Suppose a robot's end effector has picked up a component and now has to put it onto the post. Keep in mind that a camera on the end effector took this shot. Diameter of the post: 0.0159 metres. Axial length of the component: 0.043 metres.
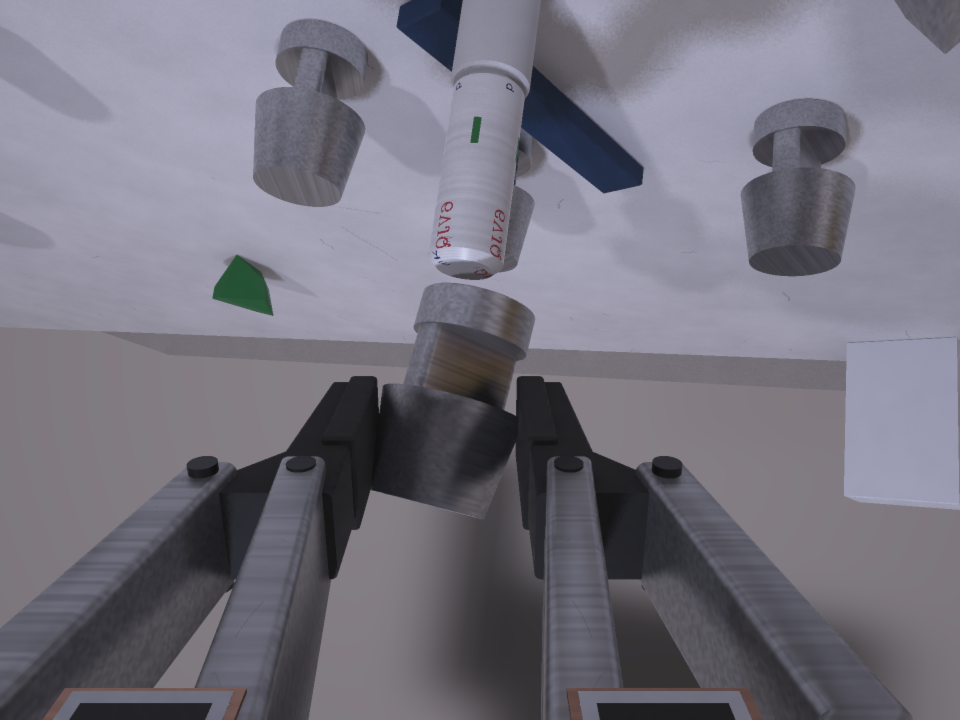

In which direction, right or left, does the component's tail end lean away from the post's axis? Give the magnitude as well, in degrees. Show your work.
Leading end at (479, 305)
30 mm back along its center line: (443, 440)
If it were straight, that would be at (461, 443)
The difference has a component of 17.8 px left
At about 4.86 px/mm, that's 17.8 / 4.86 = 3.7 mm
Its tail end leans asin(3.7 / 30) = 7° that way, so its leading end points right
Answer: left, 7°

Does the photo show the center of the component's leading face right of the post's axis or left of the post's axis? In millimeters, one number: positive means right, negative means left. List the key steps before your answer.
Leading end at (479, 305), post at (464, 269)
Gap along the axis ≈ 5.8 mm
Pushed straight on, it lands at (483, 279)
Its miss has a component of 19.5 px right
Scale that way ≈ 4.69 px/mm
Offset = 19.5 / 4.69 = 4.2 mm
Answer: 4.2

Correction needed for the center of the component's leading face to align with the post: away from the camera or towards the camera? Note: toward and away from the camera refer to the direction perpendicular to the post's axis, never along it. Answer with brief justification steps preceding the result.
Leading end at (479, 305), post at (464, 269)
Gap along the axis ≈ 5.8 mm
Pushed straight on, it lands at (483, 279)
Its miss has a component of 7.0 px away from the camera
Scale that way ≈ 1.53 px/mm
Offset = 7.0 / 1.53 = 4.6 mm
Answer: towards

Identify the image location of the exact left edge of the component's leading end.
(424, 290)

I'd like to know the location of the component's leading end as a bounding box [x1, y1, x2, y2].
[424, 282, 535, 325]

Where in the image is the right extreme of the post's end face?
(493, 273)

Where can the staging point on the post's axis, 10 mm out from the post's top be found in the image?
(458, 315)

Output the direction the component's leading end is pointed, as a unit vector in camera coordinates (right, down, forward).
[0.25, -0.95, 0.21]
